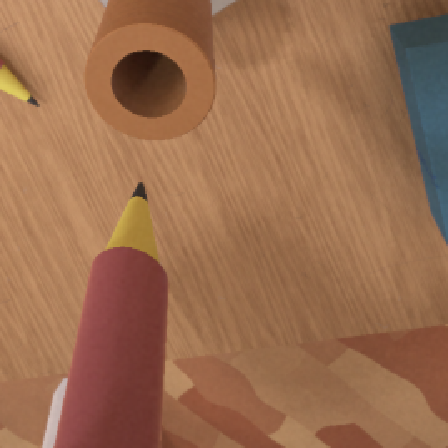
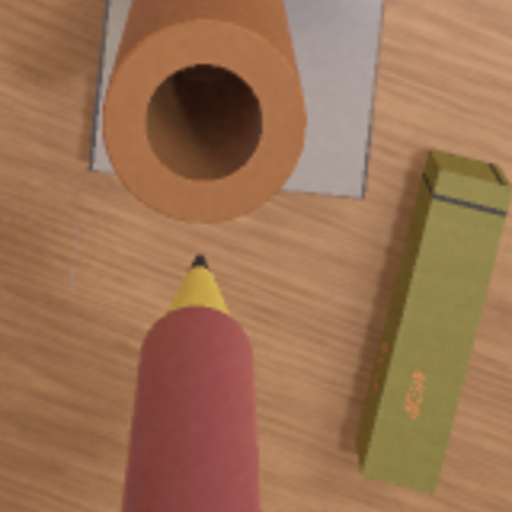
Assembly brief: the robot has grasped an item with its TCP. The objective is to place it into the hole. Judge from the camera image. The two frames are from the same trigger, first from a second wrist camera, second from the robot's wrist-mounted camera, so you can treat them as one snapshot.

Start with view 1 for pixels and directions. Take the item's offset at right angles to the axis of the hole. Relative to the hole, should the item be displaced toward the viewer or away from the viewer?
Away from the viewer

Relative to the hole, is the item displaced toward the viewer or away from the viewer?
Toward the viewer

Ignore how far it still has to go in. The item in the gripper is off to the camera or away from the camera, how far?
To the camera, 1.4 mm.

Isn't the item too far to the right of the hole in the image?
Yes

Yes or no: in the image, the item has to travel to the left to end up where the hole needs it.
Yes
